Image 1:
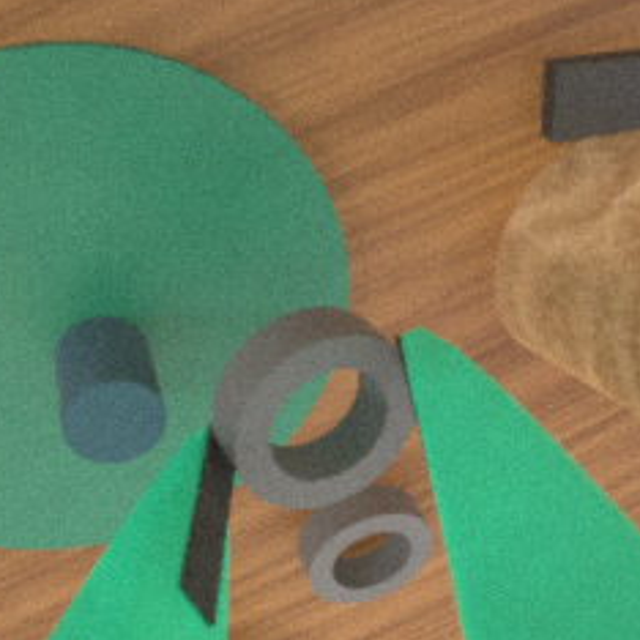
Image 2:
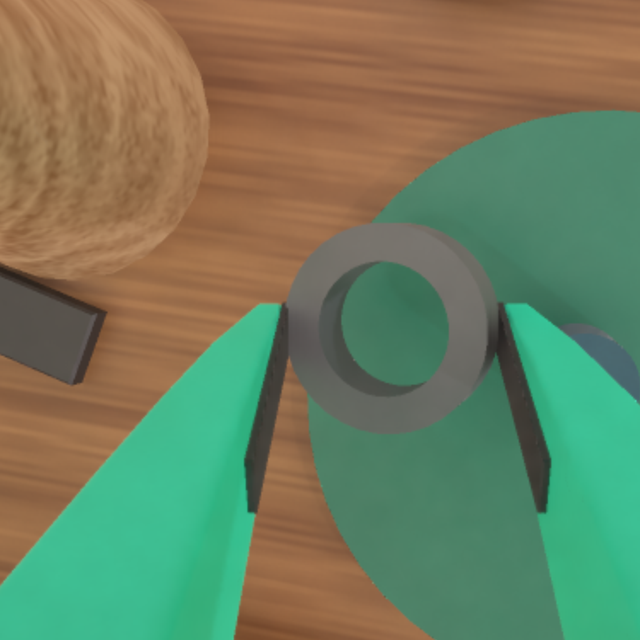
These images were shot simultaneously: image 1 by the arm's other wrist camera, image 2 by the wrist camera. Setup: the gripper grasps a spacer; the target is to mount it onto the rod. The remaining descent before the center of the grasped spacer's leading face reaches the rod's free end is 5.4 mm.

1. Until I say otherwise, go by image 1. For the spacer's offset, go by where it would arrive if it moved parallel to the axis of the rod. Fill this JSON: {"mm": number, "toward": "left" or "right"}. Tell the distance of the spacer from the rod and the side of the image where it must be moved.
{"mm": 30.3, "toward": "left"}

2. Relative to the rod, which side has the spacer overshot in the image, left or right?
Right

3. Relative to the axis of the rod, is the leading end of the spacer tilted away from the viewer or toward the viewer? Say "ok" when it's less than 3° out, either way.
Away

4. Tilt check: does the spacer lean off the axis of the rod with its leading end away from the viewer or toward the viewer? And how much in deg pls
Away, 4°

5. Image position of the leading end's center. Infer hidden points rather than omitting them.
[303, 393]

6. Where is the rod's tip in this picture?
[114, 424]

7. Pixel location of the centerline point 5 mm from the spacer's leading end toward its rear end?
[316, 410]

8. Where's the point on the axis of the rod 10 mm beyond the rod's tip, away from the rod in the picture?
[123, 465]

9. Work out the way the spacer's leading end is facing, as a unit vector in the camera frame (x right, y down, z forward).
[-0.41, -0.50, 0.76]

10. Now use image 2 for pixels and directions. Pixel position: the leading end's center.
[401, 322]

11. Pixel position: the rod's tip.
[584, 387]

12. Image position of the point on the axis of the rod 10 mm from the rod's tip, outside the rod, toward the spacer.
[589, 398]

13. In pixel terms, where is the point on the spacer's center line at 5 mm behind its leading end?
[392, 326]

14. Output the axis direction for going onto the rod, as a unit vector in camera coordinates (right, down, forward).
[0.14, -0.08, 0.99]

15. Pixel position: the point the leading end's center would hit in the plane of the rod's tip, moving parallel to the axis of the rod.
[405, 319]

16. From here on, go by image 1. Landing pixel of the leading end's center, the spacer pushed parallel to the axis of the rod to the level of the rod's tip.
[293, 373]

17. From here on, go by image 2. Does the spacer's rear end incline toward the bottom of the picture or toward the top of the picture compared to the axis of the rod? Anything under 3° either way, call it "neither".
neither
